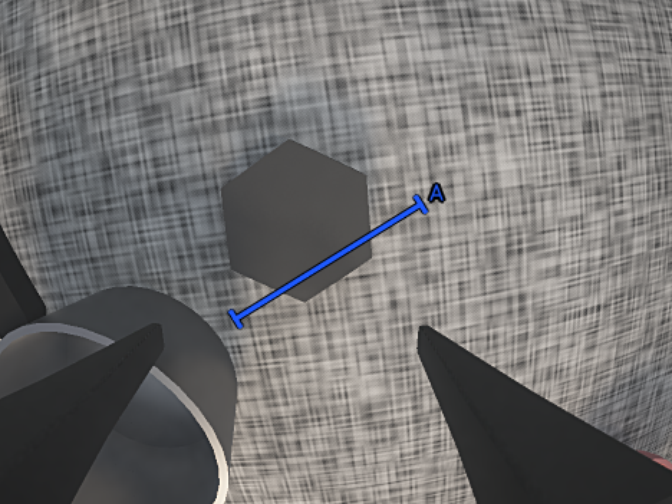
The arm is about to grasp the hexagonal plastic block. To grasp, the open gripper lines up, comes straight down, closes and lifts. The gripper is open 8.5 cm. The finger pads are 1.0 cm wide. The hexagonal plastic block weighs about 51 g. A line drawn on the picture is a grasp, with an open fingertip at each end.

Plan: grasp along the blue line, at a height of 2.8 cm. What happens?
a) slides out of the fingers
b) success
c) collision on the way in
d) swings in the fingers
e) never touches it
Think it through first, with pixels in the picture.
Open fingertips: (235, 319) and (420, 204)
Way in: clear.
Between the pads: nothing. They close 0.8 cm short of it.
Answer: e
